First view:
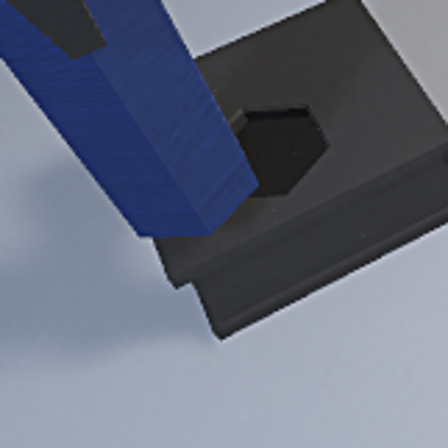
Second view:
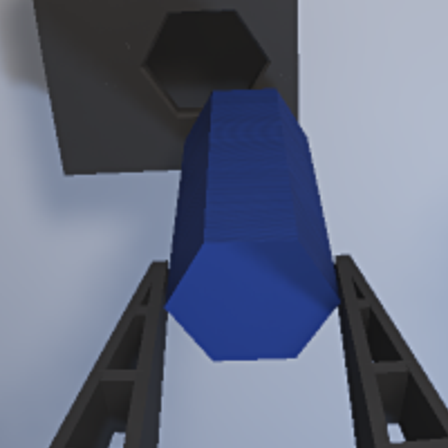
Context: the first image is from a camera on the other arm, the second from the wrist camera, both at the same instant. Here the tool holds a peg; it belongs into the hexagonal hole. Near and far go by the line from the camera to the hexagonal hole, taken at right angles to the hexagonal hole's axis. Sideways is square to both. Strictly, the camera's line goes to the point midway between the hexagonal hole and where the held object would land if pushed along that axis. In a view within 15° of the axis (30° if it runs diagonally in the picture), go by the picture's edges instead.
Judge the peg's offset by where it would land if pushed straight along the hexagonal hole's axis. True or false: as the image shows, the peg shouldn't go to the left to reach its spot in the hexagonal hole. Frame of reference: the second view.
False
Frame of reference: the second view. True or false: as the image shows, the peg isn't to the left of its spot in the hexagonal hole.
True
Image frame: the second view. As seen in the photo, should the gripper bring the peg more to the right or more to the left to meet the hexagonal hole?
It should bring it more to the left.
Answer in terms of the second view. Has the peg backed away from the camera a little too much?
Yes
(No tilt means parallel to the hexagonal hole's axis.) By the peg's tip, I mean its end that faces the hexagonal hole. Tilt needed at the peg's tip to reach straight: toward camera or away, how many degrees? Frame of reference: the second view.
Toward, 2°
